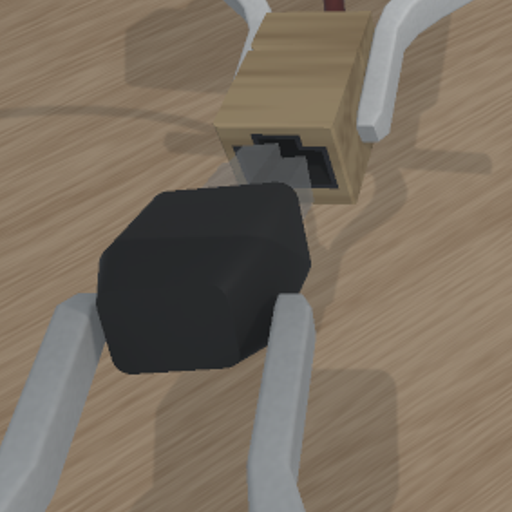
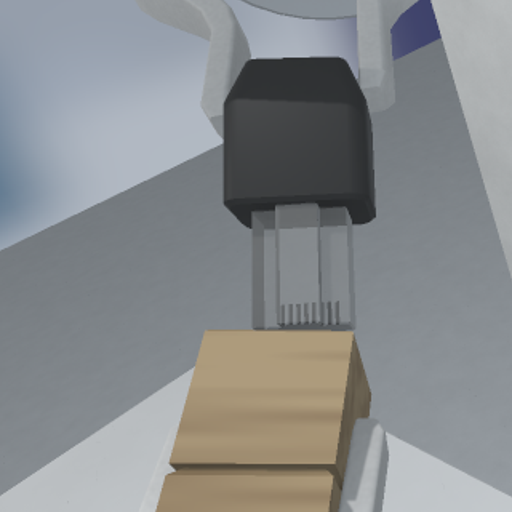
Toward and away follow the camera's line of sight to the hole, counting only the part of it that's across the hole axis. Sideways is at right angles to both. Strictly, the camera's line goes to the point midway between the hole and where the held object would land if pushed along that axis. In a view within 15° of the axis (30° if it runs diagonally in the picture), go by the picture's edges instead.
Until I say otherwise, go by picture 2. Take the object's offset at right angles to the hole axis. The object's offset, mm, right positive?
0.7 mm

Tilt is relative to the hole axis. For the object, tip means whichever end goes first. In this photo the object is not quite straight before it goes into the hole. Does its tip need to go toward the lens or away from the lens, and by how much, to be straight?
Toward the lens, 21°

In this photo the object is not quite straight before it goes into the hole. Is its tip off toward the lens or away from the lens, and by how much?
Away from the lens, 21°

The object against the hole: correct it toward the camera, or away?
away

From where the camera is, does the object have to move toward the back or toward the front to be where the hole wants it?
back

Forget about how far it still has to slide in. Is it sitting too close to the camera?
Yes

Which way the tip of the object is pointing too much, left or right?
It points too much to the right.
